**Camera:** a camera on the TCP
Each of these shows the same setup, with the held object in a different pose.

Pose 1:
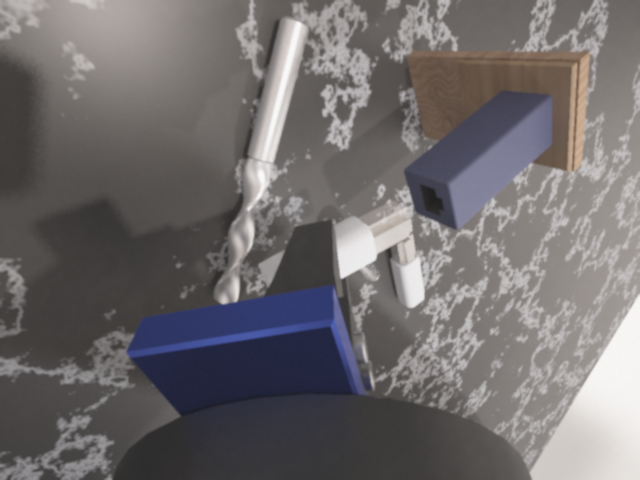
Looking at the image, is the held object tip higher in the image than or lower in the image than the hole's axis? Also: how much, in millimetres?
higher, 1.6 mm
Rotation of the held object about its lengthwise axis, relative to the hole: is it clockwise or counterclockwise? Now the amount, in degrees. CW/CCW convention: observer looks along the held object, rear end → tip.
0°
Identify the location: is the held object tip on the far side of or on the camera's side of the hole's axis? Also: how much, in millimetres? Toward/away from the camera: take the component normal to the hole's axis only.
far side, 0.4 mm

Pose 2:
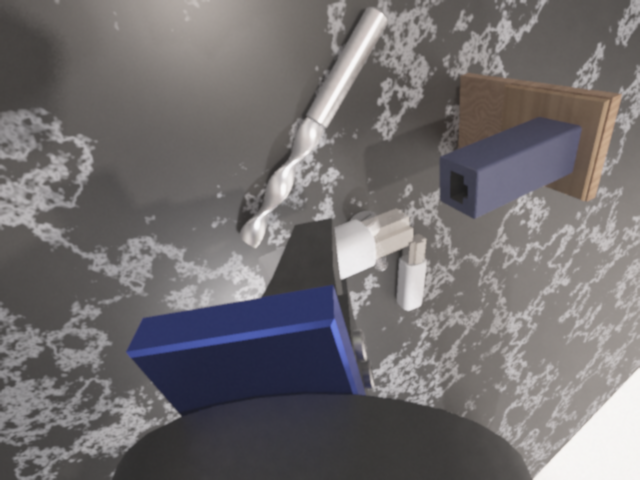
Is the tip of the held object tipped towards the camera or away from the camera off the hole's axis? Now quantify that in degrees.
away, 1°
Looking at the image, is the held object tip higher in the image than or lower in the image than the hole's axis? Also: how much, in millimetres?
lower, 5.1 mm
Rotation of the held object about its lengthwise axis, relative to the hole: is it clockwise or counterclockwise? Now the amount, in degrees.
clockwise, 3°
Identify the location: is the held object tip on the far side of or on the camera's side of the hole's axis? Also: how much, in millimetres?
camera's side, 8.3 mm

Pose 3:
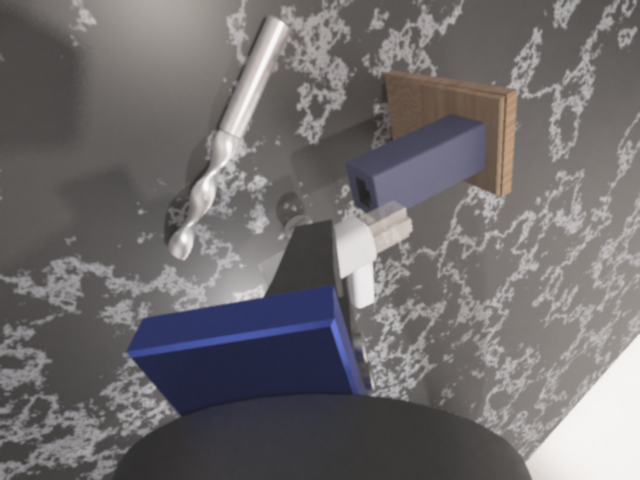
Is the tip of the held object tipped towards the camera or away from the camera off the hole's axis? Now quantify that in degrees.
0°
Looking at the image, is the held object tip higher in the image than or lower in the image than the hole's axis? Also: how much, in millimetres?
lower, 14.5 mm
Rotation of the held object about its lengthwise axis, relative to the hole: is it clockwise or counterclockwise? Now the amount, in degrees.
0°
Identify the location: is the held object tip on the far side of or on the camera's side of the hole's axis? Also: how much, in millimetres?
camera's side, 20.1 mm
